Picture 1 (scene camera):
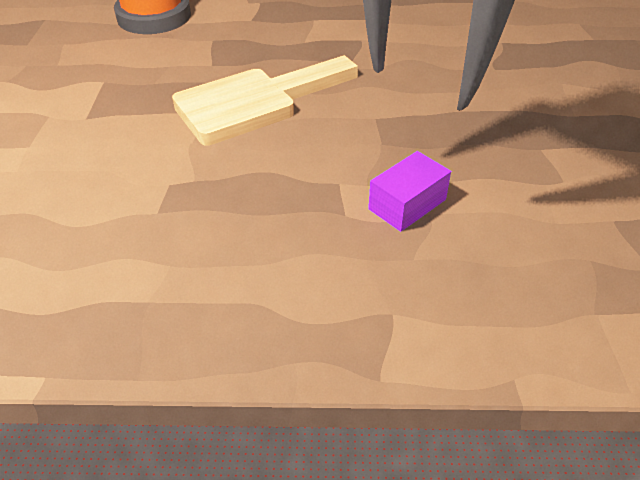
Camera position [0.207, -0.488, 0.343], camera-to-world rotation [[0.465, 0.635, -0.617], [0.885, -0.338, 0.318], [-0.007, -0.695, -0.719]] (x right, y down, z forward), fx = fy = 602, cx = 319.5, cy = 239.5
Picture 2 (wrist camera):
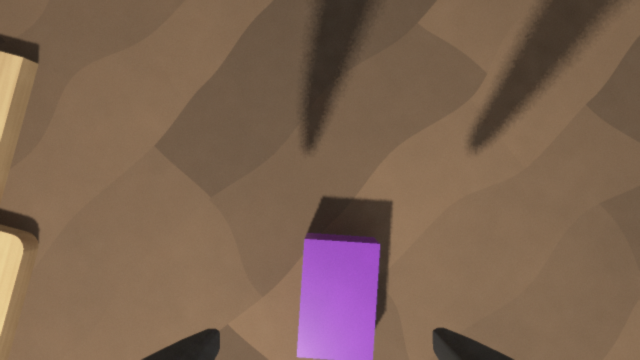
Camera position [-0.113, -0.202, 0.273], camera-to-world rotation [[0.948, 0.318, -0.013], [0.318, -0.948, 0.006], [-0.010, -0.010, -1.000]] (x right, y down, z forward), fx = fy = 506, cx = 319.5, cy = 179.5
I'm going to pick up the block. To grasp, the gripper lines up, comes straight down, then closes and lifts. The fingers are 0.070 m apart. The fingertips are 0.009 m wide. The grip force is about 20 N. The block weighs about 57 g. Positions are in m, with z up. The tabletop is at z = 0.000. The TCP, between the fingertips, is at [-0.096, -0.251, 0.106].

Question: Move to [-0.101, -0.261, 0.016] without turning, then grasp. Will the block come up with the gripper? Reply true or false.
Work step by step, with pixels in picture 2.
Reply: Open fingertips: [241, 301] and [379, 300]
Their height above the table: 0.016 m
Way in: clear.
The fingers overlap it by 0.015 m from their tips.
Width at the pads: 0.036 m
Once gripped, the pads press on it about 5° from head-on.
Weight: about 57 g
Center of mass: [337, 293], 0.004 m horizontally from the middle of where it's gripped
The pads can hold that.
Answer: true

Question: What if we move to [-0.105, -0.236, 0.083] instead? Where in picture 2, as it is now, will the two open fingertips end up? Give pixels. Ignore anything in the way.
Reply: [222, 277] and [408, 276]

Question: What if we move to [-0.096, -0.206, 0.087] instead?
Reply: [269, 209] and [460, 207]

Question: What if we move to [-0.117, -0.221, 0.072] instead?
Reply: [212, 226] and [388, 225]
